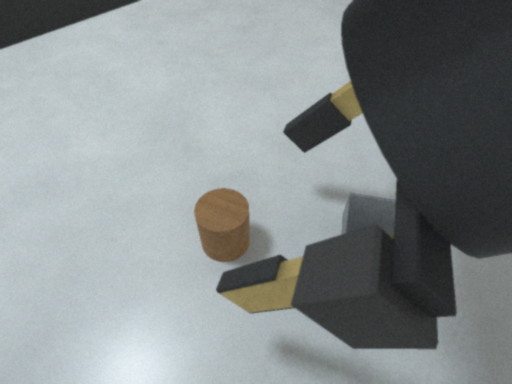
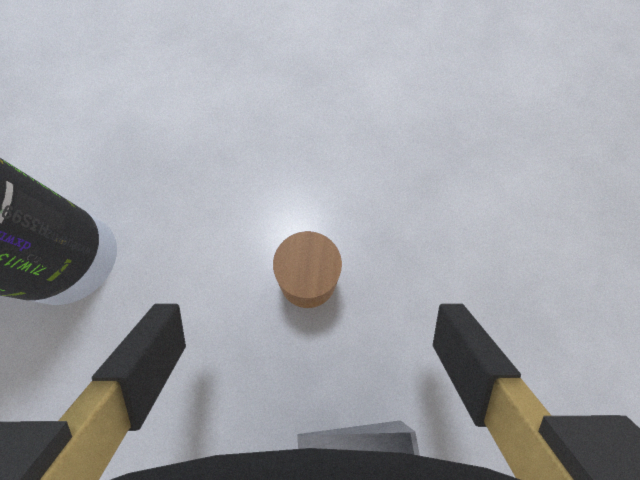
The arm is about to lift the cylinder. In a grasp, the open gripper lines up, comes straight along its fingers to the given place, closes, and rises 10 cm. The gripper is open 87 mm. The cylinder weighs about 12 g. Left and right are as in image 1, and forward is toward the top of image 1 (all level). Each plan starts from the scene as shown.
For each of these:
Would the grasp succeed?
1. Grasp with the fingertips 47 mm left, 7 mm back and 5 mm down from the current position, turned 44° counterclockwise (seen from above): No.
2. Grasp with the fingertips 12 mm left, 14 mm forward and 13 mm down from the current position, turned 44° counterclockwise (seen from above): No.
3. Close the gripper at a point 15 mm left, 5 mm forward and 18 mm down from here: No.
